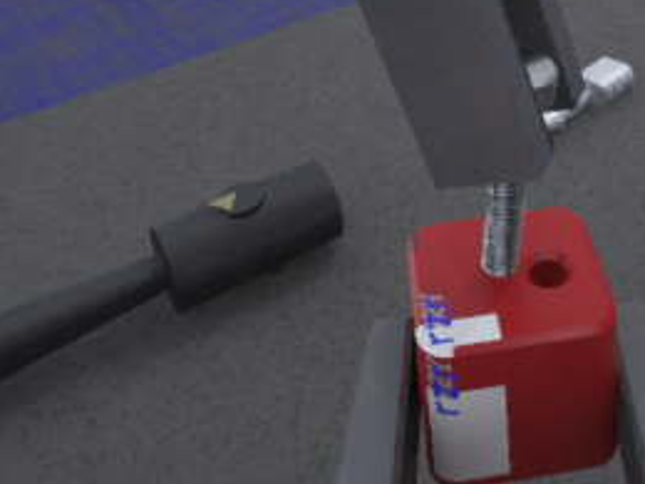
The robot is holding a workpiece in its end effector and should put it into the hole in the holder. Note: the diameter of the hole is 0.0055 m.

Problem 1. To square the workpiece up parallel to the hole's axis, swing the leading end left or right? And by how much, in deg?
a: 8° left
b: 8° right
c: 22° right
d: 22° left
b

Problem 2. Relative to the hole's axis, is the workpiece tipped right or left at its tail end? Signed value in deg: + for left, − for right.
-8

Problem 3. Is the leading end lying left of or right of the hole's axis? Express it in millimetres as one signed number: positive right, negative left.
-6.6

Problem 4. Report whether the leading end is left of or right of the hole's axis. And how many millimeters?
left, 6.6 mm

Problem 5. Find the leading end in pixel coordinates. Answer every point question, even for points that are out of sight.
(499, 265)

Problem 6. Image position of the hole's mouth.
(547, 268)

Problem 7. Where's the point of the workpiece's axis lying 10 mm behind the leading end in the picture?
(505, 204)

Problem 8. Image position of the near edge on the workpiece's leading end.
(499, 278)

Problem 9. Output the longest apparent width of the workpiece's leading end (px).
35 px

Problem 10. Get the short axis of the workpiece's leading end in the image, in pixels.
25 px

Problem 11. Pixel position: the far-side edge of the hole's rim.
(546, 254)

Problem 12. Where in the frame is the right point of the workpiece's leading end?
(516, 266)

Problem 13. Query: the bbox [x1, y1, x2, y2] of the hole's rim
[527, 254, 567, 283]

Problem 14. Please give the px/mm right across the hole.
7.4

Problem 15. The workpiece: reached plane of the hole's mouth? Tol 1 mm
yes

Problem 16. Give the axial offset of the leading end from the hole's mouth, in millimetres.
0.4 mm

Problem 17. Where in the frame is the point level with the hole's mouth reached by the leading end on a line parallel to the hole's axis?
(499, 268)
